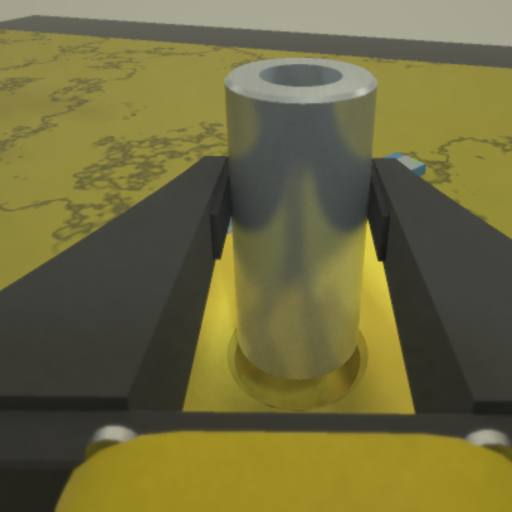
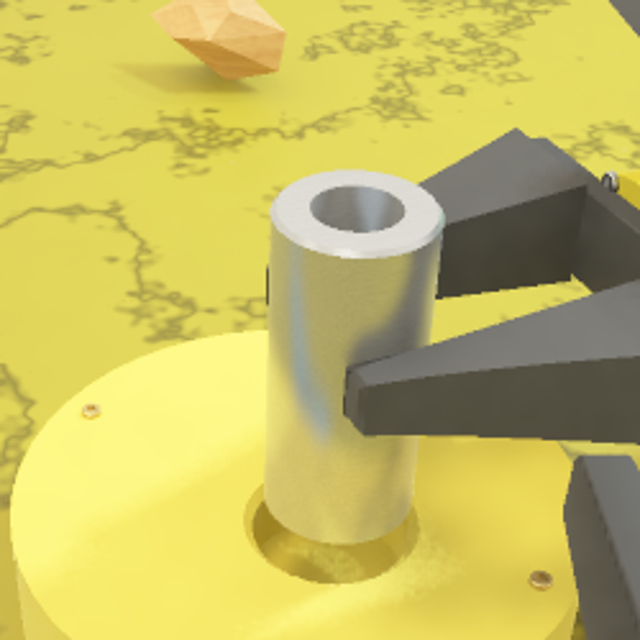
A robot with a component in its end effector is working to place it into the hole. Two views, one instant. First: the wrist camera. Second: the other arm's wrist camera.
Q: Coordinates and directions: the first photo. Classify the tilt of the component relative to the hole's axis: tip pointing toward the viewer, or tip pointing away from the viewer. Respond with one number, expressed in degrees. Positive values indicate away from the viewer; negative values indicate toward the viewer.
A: 0.0
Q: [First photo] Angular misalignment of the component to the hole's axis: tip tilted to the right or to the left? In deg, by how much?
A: 0.0°
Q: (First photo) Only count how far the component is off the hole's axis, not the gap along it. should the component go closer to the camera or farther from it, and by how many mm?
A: farther from the camera, 1.1 mm
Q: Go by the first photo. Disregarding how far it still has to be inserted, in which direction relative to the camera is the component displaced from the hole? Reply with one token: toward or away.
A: toward
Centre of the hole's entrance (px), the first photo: (297, 348)
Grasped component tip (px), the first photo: (297, 328)
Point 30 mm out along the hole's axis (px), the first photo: (298, 258)
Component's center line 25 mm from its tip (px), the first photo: (298, 251)
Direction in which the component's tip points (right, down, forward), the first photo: [-0.01, 0.92, 0.39]
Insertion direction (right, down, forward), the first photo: [-0.01, 0.92, 0.39]
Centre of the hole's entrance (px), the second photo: (331, 521)
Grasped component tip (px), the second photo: (337, 492)
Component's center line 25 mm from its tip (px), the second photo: (344, 400)
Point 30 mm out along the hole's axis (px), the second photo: (338, 413)
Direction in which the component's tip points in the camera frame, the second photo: [-0.01, 0.80, 0.60]
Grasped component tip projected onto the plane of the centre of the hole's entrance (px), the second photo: (335, 519)
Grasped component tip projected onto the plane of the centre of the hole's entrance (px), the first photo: (297, 351)
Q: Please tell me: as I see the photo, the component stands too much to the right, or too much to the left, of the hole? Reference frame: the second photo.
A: Too much to the right
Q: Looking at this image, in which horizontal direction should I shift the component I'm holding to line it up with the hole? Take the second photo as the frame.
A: To the left.
